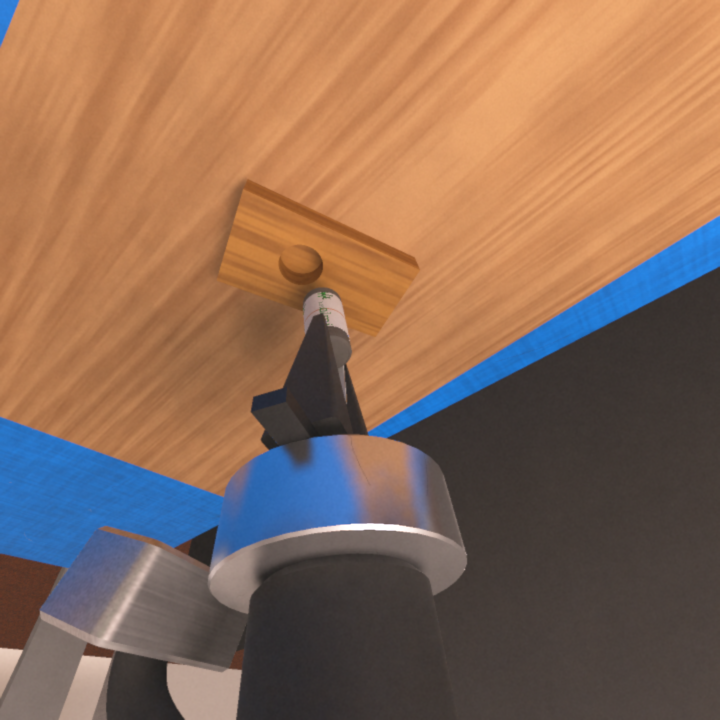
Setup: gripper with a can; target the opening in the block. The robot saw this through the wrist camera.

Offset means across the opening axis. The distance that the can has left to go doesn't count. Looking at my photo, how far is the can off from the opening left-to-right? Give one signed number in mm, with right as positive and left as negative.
+12.1 mm
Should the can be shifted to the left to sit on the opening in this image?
Yes
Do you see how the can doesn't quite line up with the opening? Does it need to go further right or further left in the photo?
It needs to go further left.
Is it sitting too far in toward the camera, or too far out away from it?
Too far out away from it
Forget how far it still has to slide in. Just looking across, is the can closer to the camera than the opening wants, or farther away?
farther away
